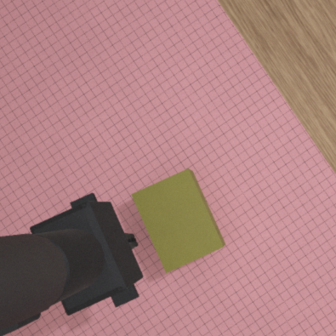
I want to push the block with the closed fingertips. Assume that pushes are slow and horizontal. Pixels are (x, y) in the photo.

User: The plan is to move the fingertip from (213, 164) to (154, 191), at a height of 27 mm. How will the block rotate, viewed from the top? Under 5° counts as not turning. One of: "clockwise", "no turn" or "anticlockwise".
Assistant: anticlockwise
